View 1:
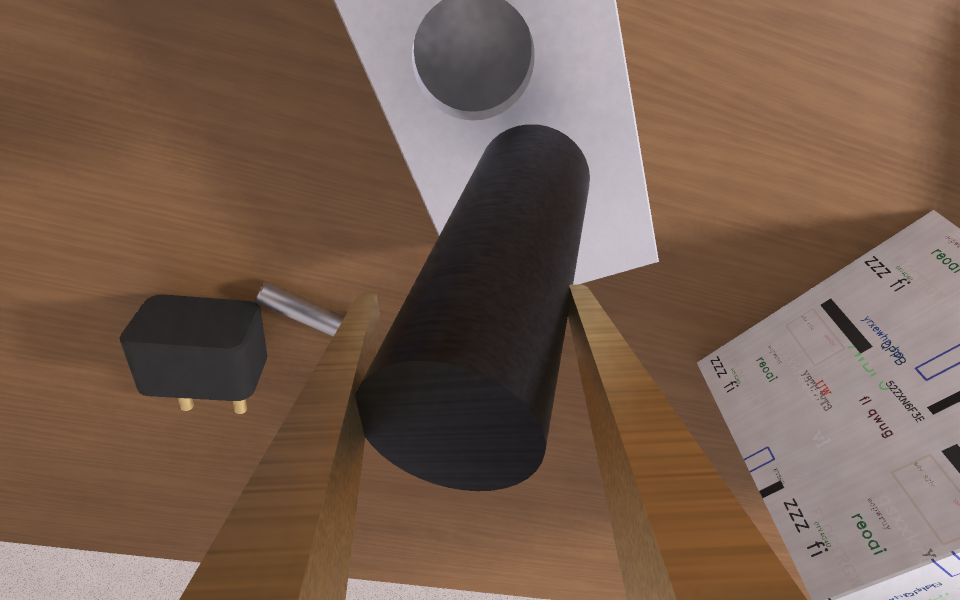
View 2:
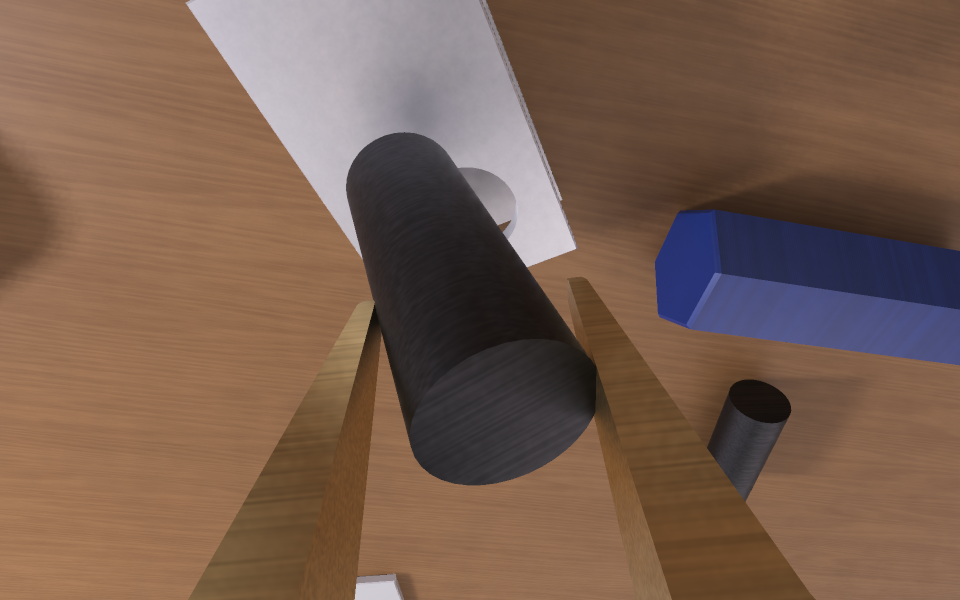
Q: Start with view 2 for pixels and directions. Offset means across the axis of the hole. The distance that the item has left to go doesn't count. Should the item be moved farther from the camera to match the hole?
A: Yes
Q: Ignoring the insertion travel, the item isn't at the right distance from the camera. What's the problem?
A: It's too close to the camera.
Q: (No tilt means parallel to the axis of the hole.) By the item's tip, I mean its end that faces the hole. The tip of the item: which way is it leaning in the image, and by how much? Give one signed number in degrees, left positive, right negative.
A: 15°
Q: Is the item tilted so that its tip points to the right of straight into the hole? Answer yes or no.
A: no
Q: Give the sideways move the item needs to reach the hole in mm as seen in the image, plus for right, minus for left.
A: +14 mm
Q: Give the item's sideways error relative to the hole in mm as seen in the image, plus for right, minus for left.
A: -14 mm
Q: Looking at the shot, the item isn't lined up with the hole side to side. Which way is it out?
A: Left
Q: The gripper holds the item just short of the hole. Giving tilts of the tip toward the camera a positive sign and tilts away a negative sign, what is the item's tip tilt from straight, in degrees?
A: -4°
